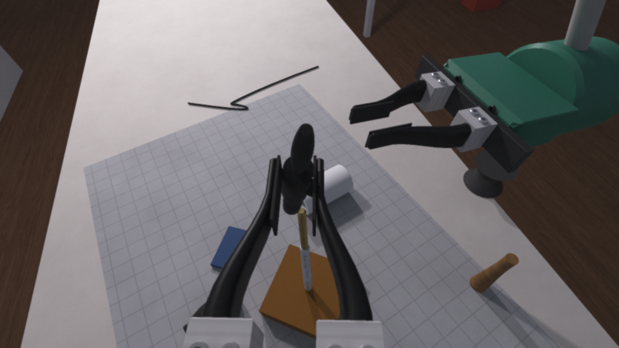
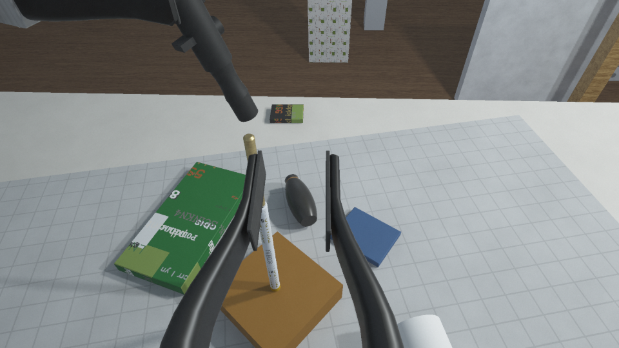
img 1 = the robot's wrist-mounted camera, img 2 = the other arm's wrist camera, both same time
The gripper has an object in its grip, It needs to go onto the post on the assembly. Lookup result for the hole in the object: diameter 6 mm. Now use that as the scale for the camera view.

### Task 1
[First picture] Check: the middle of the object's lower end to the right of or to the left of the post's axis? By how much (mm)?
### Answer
5.6 mm left
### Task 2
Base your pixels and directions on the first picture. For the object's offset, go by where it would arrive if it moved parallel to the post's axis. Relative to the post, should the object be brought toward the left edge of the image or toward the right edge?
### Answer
It should be brought toward the right edge.
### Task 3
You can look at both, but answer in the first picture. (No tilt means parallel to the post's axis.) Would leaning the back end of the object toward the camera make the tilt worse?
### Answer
Yes
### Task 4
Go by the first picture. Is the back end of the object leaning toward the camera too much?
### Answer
Yes
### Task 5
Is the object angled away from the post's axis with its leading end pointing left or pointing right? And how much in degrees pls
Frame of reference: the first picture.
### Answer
5° left
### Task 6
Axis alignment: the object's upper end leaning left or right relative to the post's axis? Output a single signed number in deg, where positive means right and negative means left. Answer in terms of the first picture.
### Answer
5
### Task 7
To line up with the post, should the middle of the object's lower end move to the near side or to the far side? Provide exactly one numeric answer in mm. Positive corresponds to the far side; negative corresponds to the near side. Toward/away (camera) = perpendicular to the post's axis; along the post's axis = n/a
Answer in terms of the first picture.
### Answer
1.0
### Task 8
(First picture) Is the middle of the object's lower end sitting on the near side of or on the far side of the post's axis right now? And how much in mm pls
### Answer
1.0 mm to the near side
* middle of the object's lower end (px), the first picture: (291, 206)
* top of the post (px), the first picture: (301, 211)
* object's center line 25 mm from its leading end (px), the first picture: (294, 193)
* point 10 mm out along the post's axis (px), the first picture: (300, 202)
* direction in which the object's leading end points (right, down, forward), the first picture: [-0.10, 0.36, 0.93]
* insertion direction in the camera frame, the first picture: [0.02, 0.61, 0.79]
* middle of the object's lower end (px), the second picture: (248, 114)
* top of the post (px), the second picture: (248, 135)
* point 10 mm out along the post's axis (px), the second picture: (245, 119)
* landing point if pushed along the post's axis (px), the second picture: (250, 128)
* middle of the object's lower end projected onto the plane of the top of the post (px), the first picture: (292, 213)
